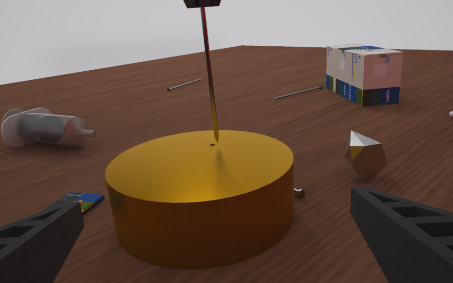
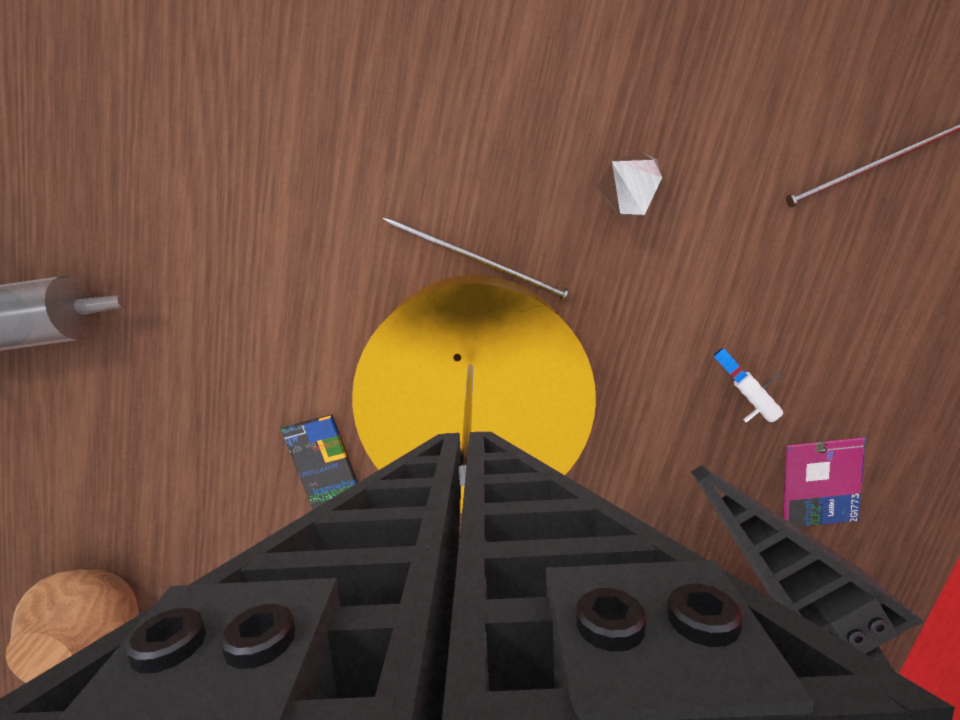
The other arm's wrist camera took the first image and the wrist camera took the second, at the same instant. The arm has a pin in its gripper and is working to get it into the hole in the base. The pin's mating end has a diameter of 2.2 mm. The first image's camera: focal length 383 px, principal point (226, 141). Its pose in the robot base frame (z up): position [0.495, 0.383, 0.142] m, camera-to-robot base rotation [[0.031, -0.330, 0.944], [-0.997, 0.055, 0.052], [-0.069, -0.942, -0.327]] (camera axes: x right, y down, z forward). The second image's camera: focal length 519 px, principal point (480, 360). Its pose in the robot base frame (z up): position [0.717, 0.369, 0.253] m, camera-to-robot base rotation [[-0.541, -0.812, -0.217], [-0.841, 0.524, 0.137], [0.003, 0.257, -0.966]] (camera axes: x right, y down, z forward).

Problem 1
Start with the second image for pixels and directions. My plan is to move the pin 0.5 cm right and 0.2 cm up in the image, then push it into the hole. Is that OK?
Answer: No. That move goes the wrong way. Swing the pin's rear end 2° up in the image, pivoting on its tip. Shift the pin 0.5 cm left and 0.2 cm up in the image. Then slide it straight in.
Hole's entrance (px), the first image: (212, 144)
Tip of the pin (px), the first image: (217, 142)
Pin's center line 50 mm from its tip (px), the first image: (206, 42)
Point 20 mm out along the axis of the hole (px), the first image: (209, 107)
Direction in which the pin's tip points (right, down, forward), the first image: [0.09, 0.93, 0.36]
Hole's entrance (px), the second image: (457, 357)
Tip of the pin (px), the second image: (470, 364)
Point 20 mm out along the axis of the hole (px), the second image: (454, 373)
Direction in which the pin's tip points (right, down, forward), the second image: [0.00, -0.30, 0.95]
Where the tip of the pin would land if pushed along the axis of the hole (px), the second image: (470, 362)
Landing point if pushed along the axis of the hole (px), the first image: (217, 147)
